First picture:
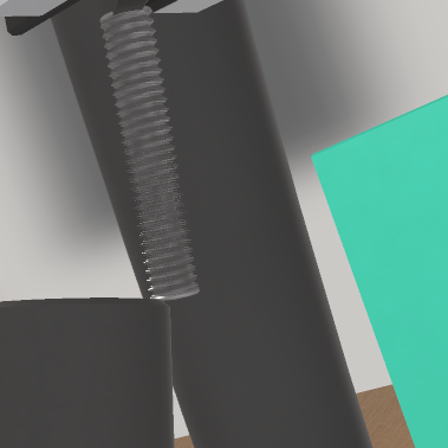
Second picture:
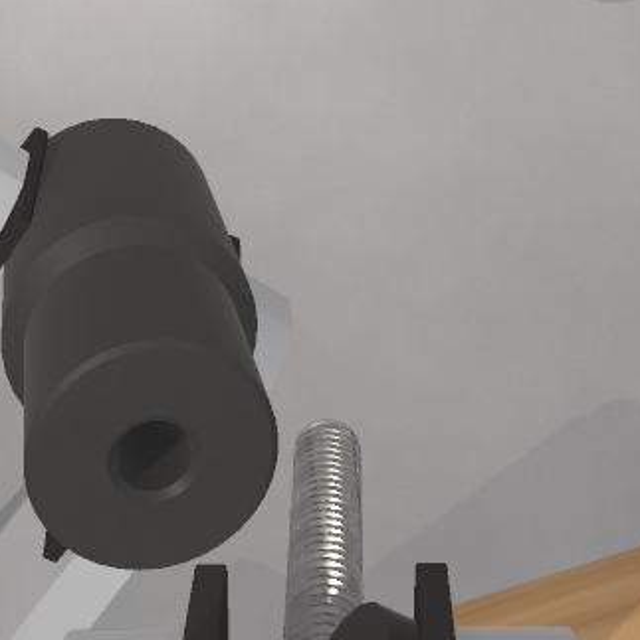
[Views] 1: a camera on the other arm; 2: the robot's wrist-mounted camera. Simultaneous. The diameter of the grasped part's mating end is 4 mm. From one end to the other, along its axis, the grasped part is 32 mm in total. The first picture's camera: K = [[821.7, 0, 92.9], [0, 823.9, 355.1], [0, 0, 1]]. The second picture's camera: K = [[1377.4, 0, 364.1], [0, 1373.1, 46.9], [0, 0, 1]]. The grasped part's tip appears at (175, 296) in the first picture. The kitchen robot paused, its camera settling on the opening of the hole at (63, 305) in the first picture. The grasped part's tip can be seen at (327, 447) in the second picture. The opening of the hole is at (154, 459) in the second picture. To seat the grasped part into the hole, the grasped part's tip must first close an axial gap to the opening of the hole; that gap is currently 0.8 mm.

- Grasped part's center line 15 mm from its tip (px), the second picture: (324, 612)
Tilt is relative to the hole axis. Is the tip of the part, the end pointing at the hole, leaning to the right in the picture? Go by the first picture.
Yes
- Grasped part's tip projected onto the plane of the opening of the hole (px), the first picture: (175, 306)
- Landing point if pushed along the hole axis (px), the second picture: (325, 441)
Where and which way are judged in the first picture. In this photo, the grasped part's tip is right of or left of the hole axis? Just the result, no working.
Right
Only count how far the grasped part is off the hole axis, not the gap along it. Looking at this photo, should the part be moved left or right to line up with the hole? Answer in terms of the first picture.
It should be moved left.
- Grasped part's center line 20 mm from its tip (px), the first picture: (128, 29)
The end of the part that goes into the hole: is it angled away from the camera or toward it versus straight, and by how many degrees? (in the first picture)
Away from the camera, 9.6°
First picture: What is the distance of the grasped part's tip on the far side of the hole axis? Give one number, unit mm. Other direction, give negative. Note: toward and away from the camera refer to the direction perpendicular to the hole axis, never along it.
6
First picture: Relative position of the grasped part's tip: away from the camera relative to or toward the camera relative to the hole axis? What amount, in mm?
Away, 6 mm
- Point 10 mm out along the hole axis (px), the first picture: (59, 162)
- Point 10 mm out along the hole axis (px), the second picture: (171, 556)
